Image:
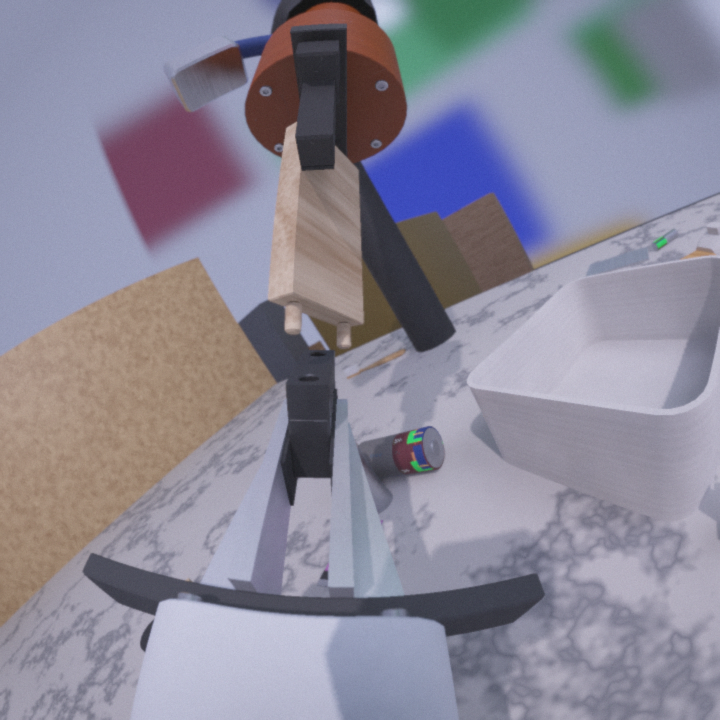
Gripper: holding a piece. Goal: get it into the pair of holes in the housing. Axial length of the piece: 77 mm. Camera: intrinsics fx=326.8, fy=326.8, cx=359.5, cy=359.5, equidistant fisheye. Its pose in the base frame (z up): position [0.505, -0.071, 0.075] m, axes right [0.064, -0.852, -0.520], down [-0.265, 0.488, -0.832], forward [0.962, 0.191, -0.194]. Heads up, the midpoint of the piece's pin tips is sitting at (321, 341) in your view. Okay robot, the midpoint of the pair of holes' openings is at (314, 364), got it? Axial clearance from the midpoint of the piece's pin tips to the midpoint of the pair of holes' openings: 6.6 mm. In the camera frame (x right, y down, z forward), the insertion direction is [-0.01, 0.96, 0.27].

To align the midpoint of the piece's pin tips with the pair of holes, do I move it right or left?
left
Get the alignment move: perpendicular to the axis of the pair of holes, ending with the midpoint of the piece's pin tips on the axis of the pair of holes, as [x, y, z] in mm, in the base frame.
[-1.8, 1.7, 1.0]
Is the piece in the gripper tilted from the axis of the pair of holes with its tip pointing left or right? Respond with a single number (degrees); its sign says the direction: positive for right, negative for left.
-1
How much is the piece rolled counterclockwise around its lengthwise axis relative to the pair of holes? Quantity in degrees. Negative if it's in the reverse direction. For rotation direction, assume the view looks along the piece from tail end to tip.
-32
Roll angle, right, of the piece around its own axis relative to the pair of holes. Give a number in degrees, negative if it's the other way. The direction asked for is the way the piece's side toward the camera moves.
-32
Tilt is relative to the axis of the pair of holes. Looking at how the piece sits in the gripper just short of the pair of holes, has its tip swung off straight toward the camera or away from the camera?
Its tip has swung 25° toward the camera.
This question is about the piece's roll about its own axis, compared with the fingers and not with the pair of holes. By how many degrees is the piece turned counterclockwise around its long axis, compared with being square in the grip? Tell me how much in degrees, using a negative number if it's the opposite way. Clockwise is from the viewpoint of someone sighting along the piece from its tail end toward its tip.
-32
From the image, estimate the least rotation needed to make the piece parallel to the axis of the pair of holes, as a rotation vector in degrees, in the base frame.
[4, -21, -13]
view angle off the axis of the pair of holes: 74°
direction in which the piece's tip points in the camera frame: [0.03, 0.99, -0.17]
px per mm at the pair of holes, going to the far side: 0.9
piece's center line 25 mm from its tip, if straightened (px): (320, 254)
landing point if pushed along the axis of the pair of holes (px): (321, 362)
